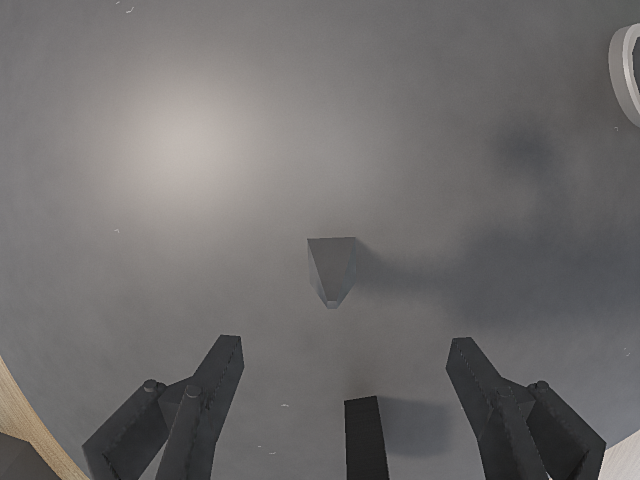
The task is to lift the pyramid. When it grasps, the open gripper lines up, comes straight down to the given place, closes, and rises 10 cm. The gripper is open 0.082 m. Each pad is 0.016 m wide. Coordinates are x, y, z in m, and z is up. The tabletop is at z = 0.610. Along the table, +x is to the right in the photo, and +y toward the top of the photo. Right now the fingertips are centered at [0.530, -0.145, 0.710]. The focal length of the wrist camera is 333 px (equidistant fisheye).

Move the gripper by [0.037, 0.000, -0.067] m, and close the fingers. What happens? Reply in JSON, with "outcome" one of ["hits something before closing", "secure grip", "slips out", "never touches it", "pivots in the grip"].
{"outcome": "hits something before closing"}

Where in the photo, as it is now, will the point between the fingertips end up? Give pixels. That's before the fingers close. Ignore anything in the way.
[407, 285]

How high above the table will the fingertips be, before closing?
0.033 m

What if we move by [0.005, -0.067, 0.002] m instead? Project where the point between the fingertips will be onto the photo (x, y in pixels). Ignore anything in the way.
[351, 460]

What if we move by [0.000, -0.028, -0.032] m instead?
[342, 363]
